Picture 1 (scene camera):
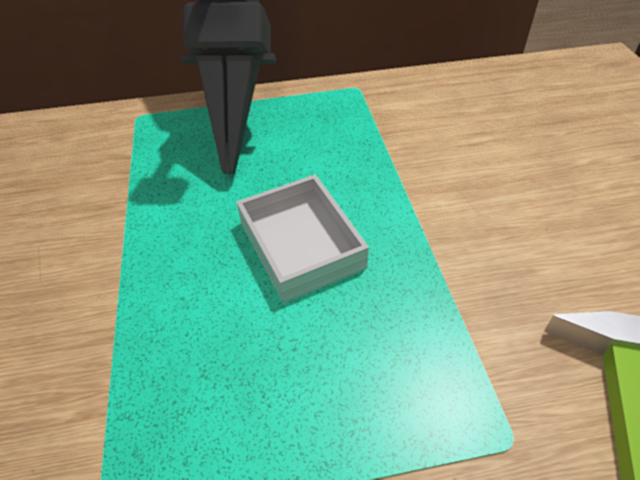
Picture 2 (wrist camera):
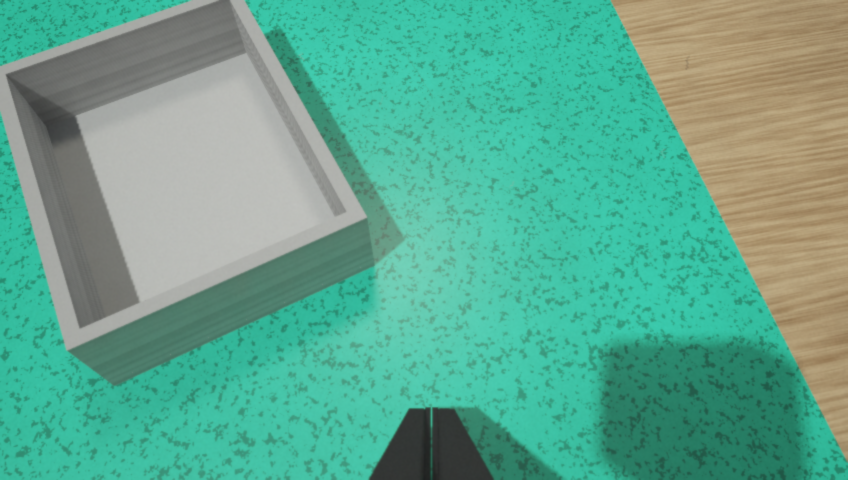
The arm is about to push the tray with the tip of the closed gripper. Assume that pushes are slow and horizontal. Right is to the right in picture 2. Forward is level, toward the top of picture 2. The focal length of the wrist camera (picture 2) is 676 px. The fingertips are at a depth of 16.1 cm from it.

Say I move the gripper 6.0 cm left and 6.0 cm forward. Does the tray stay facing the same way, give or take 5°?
Yes.

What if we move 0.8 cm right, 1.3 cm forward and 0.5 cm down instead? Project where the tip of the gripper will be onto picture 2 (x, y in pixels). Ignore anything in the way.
(461, 381)

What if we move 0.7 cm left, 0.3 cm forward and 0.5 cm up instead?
(401, 409)

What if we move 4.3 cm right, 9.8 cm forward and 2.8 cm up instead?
(586, 40)
